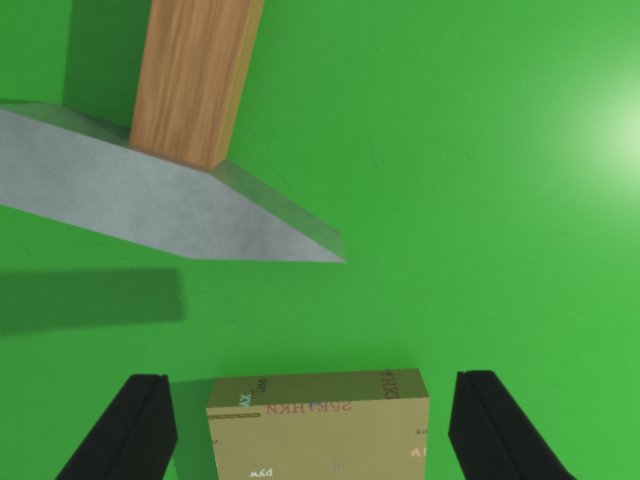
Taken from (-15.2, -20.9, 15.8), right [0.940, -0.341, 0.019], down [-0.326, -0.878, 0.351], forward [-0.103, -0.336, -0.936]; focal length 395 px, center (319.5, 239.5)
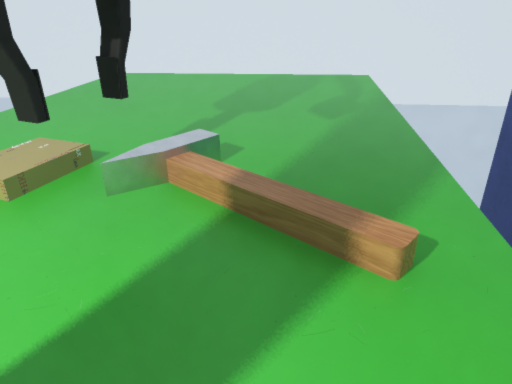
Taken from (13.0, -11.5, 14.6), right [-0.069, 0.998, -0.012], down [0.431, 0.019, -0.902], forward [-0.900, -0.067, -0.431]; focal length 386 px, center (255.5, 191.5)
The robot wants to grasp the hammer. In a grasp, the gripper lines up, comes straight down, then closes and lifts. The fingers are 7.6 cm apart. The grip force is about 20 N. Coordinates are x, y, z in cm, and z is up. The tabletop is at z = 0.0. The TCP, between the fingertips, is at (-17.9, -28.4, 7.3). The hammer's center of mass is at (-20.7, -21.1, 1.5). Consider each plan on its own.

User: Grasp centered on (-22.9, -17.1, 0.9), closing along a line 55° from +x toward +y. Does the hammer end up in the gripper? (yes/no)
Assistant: no

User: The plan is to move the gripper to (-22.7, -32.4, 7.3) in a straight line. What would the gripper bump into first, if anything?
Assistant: Nothing

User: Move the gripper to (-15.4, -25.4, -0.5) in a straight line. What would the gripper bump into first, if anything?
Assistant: The hammer

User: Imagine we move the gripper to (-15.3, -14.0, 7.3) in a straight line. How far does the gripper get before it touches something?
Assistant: All the way
